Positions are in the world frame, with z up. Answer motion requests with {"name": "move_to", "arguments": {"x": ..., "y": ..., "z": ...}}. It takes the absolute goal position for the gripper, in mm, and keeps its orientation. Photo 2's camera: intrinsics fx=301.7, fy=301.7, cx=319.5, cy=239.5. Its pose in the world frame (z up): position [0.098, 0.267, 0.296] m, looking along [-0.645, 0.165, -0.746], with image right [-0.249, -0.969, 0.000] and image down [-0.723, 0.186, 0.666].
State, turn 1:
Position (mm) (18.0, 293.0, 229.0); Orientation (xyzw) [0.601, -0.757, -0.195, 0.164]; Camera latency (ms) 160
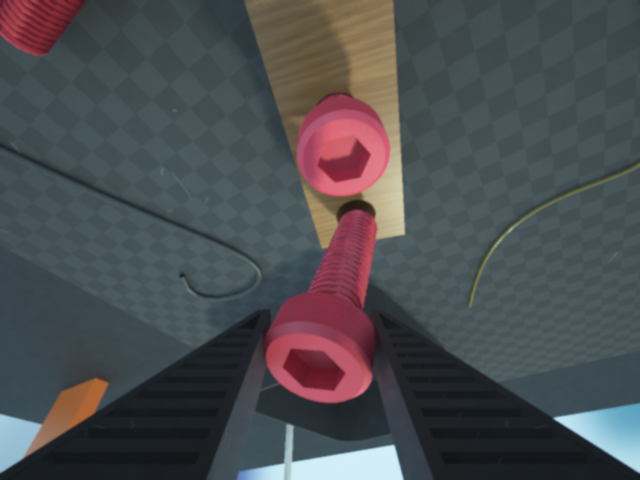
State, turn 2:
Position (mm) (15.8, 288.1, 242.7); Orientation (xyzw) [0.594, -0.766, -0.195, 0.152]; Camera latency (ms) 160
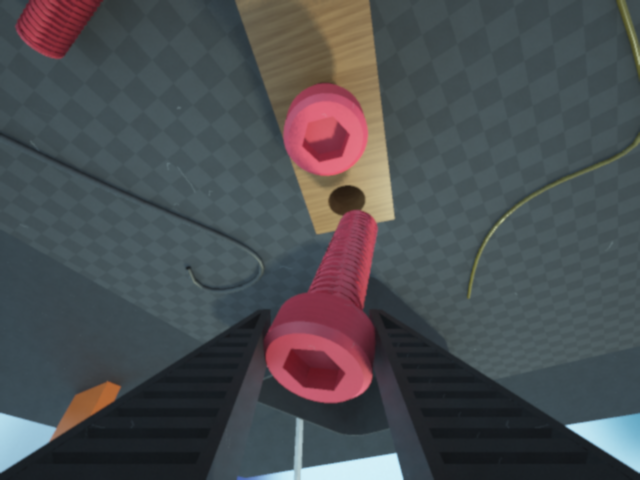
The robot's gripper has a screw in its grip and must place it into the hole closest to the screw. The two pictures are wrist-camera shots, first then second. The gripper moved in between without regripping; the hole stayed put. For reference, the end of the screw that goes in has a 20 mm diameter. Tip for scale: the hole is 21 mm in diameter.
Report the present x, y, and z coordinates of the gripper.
(15.8, 288.1, 242.7)

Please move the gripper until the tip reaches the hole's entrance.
{"name": "move_to", "arguments": {"x": 16.7, "y": 292.1, "z": 219.6}}

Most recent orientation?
[0.594, -0.766, -0.195, 0.152]

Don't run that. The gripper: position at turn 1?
(18.0, 293.0, 229.0)
